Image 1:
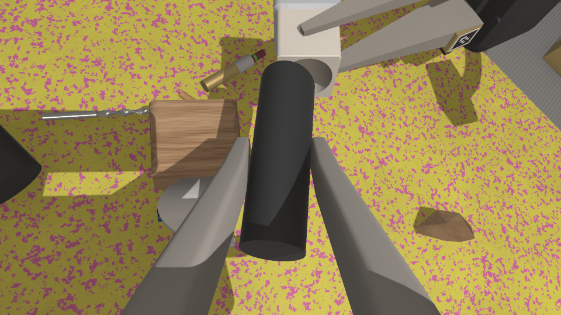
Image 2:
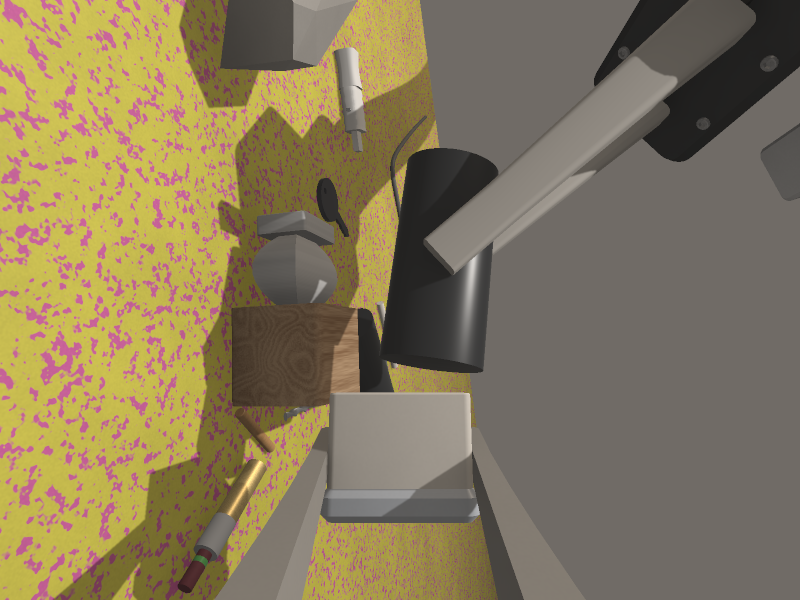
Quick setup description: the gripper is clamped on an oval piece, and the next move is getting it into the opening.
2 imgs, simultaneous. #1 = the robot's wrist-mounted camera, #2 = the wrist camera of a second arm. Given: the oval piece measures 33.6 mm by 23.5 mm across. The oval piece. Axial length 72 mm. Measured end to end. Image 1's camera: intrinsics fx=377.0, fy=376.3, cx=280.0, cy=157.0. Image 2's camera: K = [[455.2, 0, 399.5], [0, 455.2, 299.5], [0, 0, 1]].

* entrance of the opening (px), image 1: (306, 78)
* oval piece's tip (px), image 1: (287, 86)
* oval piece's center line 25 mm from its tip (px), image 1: (283, 135)
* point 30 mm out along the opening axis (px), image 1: (307, 138)
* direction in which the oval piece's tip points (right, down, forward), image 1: [0.08, -0.90, 0.43]
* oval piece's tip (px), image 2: (431, 364)
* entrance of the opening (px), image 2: (400, 393)
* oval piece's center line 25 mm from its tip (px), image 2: (439, 290)
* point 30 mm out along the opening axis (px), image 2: (400, 294)
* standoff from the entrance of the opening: 9.3 mm
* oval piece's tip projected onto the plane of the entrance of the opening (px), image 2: (431, 393)
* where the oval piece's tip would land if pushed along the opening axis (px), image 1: (287, 67)
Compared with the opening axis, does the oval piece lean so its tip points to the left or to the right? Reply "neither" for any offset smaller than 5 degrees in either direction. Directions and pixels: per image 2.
left
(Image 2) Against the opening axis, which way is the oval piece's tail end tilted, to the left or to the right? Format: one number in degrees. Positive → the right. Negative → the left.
+7
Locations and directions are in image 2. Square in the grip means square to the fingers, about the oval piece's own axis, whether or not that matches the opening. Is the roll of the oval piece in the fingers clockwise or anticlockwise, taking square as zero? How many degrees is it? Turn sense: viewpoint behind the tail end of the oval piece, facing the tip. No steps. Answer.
anticlockwise, 6 degrees
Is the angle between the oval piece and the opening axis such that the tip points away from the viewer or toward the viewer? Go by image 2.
toward
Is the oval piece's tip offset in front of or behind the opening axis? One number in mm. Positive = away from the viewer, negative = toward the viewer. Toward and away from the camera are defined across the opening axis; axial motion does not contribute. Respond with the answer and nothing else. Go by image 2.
+9.2
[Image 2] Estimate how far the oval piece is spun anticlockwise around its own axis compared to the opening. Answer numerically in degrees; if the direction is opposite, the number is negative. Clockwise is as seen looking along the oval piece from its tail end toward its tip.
+7
